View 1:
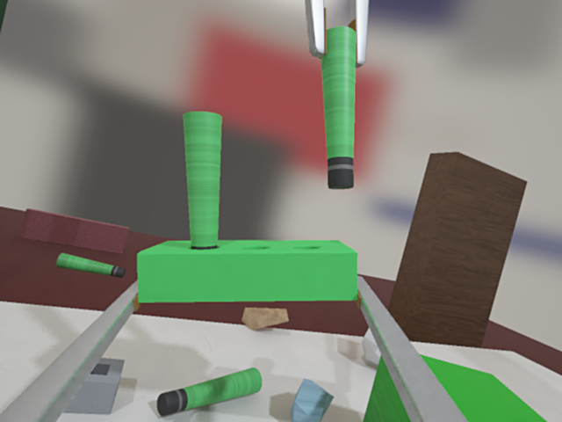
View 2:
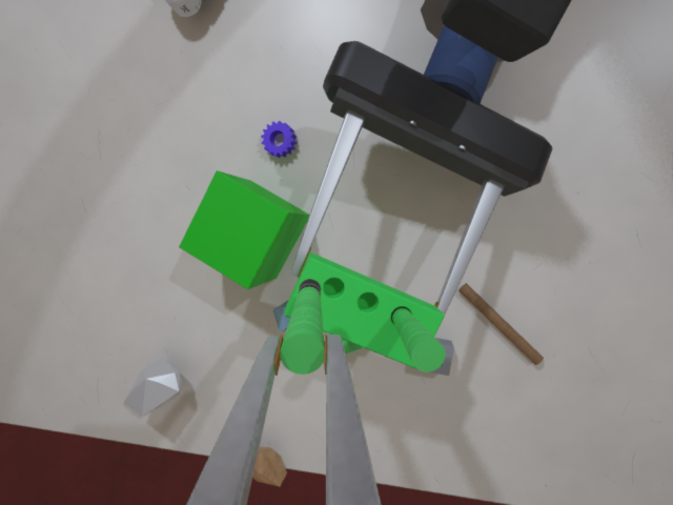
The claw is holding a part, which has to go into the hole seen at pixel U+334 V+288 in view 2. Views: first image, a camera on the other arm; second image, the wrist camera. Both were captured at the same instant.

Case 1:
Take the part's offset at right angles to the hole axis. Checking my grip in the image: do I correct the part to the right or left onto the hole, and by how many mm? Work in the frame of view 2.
Right, 13 mm
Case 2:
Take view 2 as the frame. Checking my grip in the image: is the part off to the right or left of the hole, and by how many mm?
Left, 13 mm
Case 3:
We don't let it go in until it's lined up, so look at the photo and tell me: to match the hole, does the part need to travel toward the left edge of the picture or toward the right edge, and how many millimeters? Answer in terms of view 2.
Toward the right edge, 13 mm
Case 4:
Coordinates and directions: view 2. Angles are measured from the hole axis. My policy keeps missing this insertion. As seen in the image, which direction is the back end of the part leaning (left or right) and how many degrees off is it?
Left, 2 degrees
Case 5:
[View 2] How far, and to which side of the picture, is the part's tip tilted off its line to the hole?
2° to the right
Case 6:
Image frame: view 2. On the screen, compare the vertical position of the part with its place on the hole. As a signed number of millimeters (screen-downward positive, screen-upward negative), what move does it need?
+6 mm
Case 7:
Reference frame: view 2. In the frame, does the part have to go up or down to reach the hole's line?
It has to go down in the frame.
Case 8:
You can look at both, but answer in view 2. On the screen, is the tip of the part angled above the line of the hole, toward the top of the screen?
Yes
